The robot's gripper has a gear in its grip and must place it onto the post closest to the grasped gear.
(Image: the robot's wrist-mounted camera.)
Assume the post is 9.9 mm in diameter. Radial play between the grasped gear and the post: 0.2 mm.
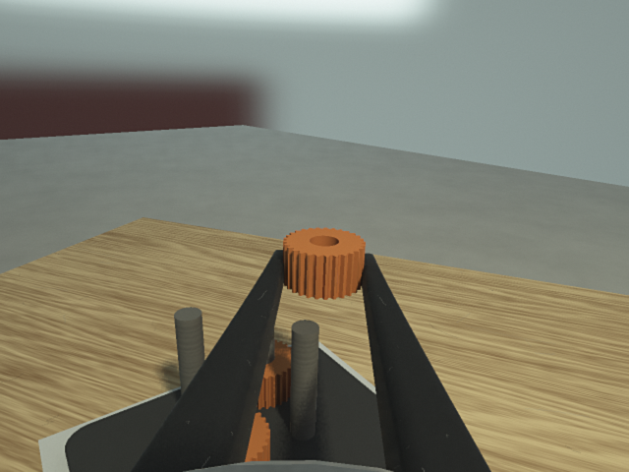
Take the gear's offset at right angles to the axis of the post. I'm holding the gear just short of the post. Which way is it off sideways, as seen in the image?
Right.

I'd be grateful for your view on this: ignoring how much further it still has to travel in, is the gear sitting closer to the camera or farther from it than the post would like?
farther
